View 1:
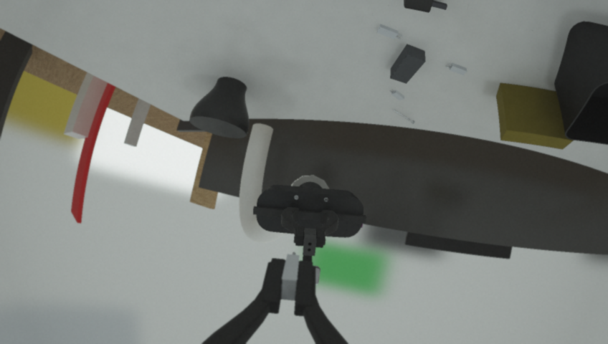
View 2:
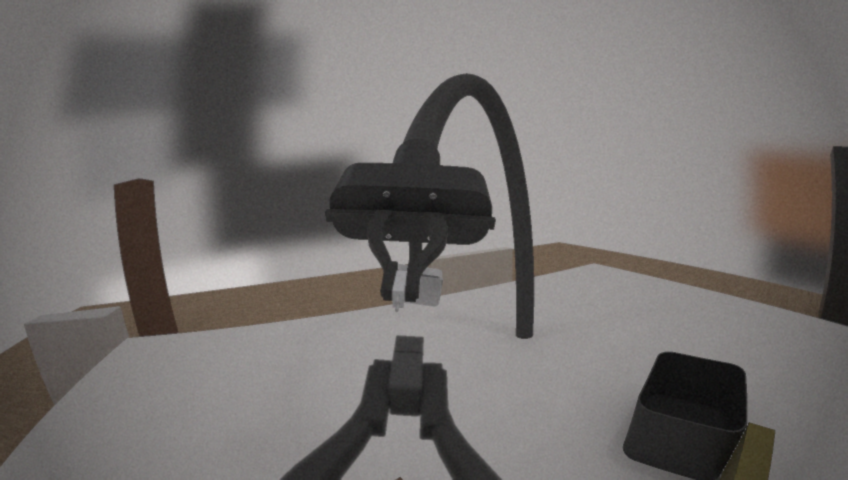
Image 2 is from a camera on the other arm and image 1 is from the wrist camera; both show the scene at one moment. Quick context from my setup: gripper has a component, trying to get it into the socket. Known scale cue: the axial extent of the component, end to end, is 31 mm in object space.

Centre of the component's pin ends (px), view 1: [293, 257]
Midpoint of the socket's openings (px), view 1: [309, 247]
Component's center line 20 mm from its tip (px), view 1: [290, 277]
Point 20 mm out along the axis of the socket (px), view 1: [309, 258]
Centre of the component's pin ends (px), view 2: [396, 306]
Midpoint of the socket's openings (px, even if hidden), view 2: [409, 351]
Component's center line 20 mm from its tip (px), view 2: [400, 287]
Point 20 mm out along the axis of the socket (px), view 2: [412, 319]
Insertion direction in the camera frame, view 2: [-0.02, 0.41, -0.91]
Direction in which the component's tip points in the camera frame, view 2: [-0.02, 0.41, -0.91]
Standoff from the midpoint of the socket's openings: 52.5 mm
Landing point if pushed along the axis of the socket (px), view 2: [383, 379]
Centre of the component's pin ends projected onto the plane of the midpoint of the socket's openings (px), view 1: [298, 226]
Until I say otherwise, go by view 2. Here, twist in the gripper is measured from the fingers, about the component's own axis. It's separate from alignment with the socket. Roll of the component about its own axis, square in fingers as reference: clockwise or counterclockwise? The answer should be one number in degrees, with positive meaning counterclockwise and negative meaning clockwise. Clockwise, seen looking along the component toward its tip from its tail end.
0
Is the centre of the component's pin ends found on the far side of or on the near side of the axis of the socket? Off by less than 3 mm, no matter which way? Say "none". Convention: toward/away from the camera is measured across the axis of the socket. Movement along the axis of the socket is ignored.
Far side
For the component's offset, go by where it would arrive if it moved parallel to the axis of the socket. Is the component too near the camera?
No
